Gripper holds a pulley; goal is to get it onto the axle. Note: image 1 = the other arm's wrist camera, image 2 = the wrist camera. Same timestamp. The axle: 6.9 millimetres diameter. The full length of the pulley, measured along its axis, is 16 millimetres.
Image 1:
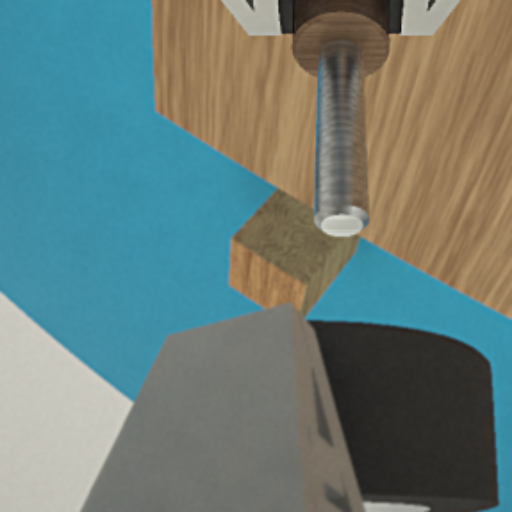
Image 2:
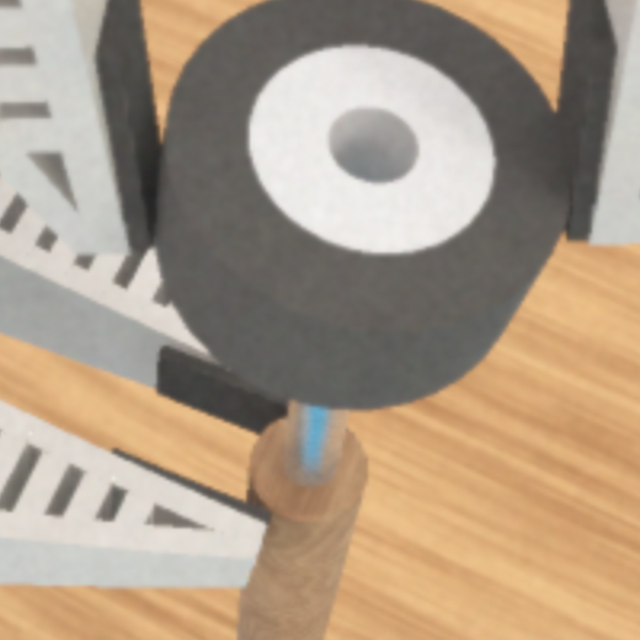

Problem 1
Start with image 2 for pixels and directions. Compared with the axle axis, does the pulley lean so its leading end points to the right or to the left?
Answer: left
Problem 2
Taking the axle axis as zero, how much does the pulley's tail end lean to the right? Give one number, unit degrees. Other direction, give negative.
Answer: 5
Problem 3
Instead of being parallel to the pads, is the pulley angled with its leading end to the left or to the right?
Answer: left
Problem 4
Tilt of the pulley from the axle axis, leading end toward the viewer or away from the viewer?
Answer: away
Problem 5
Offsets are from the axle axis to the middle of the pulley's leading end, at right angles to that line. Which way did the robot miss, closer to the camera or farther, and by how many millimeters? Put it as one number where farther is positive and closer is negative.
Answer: -1.0 mm
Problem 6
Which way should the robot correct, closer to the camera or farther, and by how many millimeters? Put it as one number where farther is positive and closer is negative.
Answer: +1.0 mm
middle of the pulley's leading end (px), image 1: (333, 367)
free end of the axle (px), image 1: (341, 225)
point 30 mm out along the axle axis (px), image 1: (345, 464)
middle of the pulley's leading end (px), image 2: (339, 242)
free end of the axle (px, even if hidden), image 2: (330, 339)
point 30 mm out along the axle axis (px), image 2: (361, 161)
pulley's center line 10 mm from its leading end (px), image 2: (360, 183)
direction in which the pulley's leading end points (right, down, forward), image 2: [-0.20, 0.51, 0.83]
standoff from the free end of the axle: 19.0 mm
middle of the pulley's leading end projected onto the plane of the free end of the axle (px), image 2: (322, 346)
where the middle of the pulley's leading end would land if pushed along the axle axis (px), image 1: (332, 223)
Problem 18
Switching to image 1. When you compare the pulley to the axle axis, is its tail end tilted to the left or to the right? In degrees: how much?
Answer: left, 2 degrees
